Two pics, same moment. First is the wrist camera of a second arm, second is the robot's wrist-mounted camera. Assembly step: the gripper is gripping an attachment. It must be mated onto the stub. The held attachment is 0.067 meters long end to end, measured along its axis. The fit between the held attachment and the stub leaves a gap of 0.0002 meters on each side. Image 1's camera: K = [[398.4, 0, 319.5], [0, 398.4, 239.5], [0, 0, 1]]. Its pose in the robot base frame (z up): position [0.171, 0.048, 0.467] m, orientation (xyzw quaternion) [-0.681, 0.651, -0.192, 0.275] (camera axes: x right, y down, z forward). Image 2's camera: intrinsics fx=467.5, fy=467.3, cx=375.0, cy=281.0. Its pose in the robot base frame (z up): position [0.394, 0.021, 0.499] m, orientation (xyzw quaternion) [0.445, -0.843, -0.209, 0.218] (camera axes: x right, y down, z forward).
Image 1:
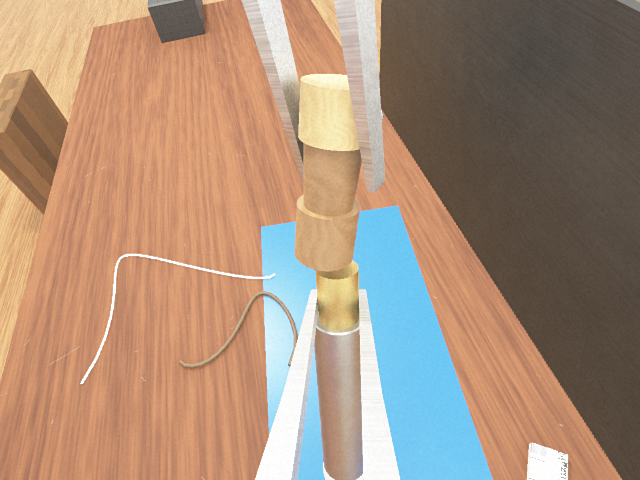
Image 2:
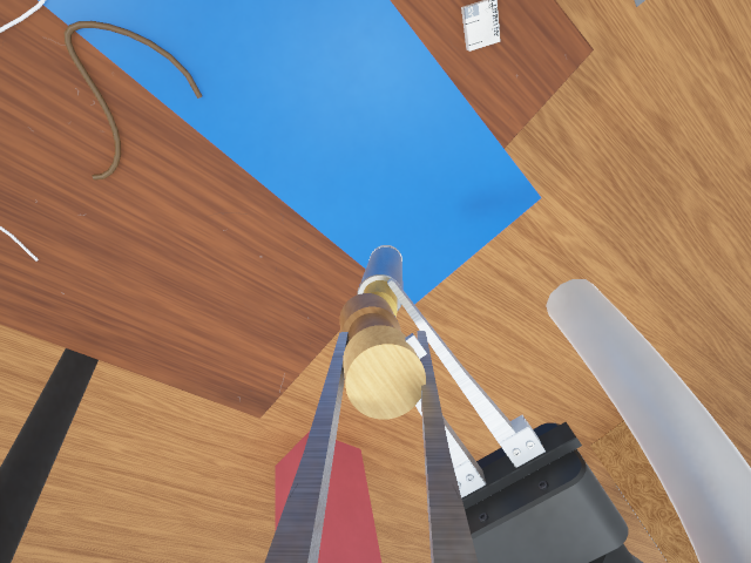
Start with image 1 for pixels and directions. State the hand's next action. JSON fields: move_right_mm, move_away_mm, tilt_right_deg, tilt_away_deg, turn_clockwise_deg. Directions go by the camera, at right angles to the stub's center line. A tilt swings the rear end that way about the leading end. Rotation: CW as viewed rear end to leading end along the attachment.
{"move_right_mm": 5.1, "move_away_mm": -1.2, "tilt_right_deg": -7, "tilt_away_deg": 6, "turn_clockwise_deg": 0}

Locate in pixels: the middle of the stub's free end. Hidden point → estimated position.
[336, 268]

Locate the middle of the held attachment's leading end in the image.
[323, 254]

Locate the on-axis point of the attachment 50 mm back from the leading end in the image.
[334, 134]

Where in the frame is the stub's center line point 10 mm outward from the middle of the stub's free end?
[336, 246]

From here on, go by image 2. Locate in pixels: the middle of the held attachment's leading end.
[366, 318]

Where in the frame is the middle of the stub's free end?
[377, 310]

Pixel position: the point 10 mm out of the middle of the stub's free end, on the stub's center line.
[376, 316]

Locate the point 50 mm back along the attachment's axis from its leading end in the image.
[379, 361]

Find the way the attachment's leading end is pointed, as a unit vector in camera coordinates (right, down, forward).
[-0.11, -0.22, 0.97]

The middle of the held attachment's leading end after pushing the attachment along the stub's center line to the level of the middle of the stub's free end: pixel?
[367, 315]

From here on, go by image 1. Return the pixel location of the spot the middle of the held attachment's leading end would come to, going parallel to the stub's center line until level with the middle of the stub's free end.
[324, 267]
